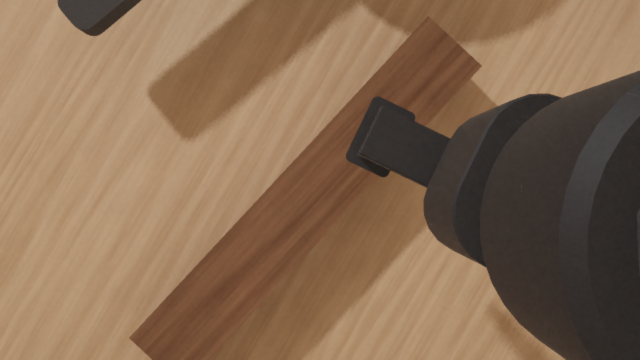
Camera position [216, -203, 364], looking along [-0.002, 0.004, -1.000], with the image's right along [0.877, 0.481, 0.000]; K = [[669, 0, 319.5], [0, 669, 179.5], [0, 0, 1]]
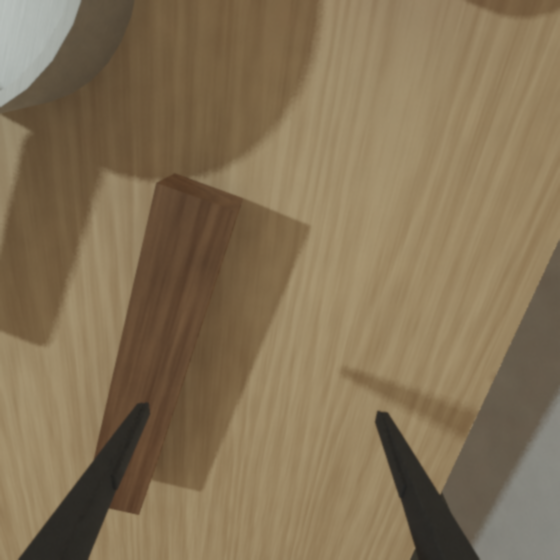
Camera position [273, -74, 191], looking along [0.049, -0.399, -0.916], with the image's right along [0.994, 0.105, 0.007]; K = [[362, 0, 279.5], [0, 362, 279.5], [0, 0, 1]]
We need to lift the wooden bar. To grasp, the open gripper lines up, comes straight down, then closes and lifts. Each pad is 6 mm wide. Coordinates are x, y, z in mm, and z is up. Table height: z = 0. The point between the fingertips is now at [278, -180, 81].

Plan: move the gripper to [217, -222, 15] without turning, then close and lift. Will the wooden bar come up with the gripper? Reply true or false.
true
